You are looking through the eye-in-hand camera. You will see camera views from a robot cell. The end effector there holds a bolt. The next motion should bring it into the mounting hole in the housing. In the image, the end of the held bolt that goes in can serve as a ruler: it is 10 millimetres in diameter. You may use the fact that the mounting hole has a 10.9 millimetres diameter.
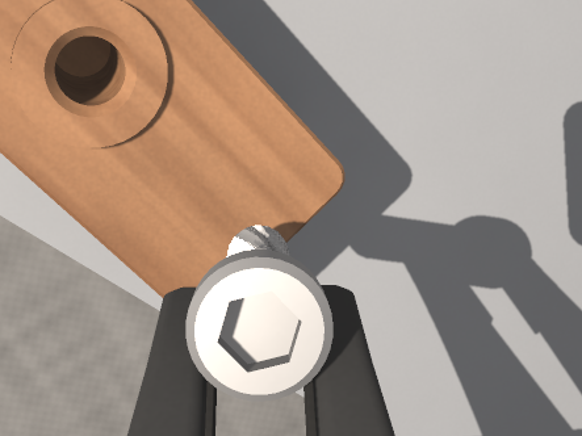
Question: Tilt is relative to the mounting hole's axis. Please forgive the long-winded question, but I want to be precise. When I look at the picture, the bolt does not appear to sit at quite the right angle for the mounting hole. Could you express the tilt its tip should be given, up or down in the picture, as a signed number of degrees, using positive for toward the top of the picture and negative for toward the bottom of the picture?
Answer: +11°
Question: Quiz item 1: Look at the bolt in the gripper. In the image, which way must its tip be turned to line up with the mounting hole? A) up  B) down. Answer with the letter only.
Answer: A
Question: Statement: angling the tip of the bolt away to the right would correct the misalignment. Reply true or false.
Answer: false
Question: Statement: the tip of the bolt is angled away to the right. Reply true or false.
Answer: true
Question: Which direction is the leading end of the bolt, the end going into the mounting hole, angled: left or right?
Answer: right
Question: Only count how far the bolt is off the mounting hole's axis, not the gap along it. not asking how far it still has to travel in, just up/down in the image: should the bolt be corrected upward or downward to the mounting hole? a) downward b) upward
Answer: b
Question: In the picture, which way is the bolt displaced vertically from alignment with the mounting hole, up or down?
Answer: Down
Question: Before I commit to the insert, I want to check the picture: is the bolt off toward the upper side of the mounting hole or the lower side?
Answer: It's off toward the lower side in the picture.
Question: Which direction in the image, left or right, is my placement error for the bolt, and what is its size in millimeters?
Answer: Right, 24 mm
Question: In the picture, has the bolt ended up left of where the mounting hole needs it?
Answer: No
